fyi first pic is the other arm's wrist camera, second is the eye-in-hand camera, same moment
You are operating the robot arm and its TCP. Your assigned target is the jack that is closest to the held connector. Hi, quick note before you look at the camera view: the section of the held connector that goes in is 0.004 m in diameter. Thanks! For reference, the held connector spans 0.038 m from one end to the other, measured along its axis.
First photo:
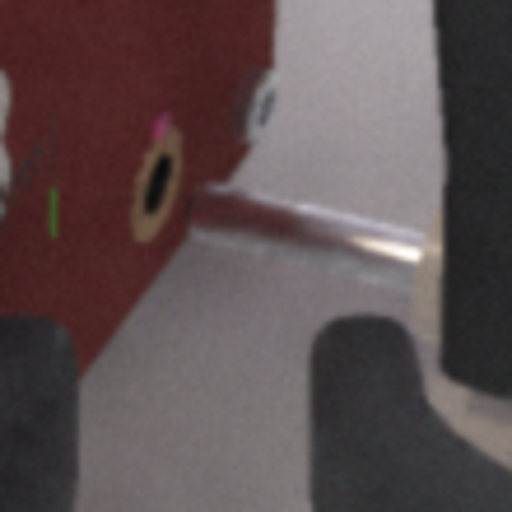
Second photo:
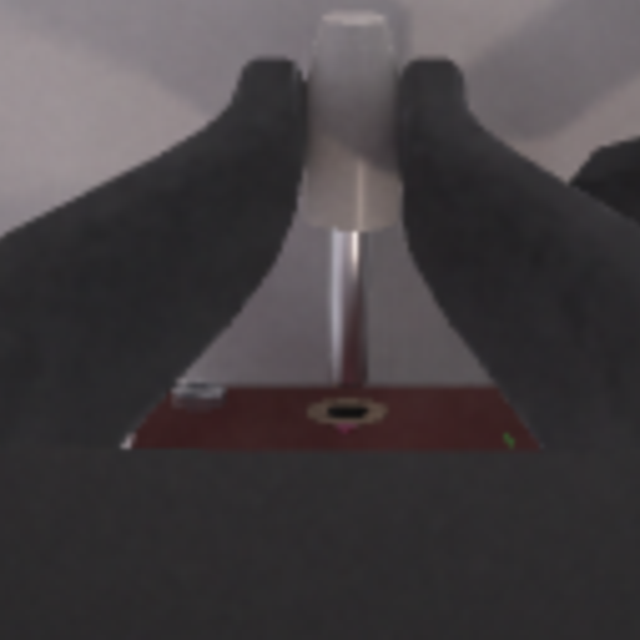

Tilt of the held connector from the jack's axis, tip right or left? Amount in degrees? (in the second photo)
Left, 1 degree
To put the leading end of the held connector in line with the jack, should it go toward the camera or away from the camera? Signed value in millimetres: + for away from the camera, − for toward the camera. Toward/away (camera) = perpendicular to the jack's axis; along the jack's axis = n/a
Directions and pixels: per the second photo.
-1.0
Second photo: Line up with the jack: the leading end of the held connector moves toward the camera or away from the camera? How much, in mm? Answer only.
Toward, 1.0 mm
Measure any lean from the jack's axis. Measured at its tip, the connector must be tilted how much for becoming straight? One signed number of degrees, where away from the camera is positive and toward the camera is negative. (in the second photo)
-4°
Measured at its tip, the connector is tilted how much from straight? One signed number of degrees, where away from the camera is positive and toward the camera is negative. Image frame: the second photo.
+4°
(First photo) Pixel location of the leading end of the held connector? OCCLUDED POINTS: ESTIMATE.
[193, 208]
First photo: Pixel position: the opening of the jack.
[157, 184]
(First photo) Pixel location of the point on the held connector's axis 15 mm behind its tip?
[396, 258]
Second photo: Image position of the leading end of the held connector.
[347, 383]
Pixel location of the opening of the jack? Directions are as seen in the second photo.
[347, 412]
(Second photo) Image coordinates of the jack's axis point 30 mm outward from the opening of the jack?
[345, 125]
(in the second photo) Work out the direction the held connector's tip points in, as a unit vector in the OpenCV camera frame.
[-0.02, 0.98, 0.18]
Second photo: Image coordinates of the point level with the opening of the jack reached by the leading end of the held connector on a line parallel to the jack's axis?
[348, 408]
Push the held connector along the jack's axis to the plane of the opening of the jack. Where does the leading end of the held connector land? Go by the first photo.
[156, 197]
